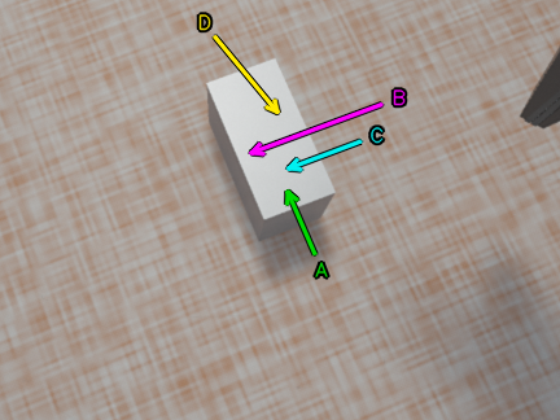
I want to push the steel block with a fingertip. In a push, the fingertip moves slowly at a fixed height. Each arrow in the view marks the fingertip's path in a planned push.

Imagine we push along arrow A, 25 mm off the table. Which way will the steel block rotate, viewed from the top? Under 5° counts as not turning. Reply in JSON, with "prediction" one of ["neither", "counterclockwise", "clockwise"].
{"prediction": "neither"}
